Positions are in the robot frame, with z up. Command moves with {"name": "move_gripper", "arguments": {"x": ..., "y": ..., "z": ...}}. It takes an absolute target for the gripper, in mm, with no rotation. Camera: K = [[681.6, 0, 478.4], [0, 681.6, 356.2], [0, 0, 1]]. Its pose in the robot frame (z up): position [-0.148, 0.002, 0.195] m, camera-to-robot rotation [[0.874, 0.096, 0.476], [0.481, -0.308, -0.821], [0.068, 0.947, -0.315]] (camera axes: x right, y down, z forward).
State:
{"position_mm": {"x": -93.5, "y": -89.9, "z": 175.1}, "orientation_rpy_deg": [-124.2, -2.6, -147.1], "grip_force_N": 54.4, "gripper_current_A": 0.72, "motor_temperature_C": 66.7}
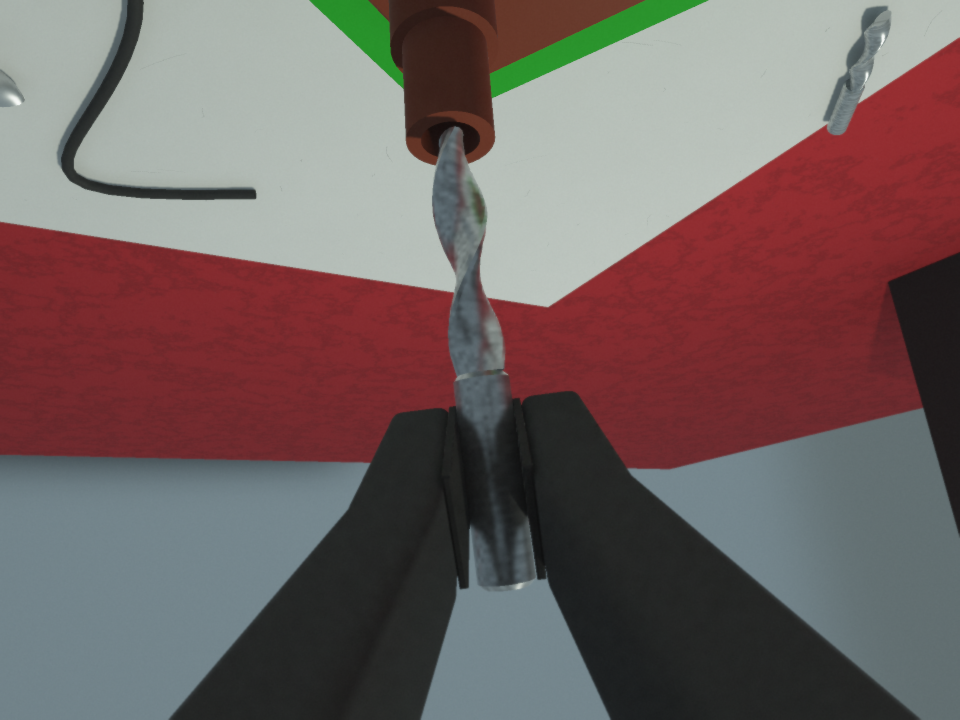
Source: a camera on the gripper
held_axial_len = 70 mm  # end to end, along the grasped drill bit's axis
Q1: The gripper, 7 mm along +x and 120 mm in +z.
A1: {"name": "move_gripper", "arguments": {"x": -86.5, "y": -89.9, "z": 295.1}}

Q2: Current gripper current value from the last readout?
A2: 0.72 A

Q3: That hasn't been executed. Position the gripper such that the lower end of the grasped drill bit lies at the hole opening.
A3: {"name": "move_gripper", "arguments": {"x": -92.9, "y": -91.1, "z": 174.3}}
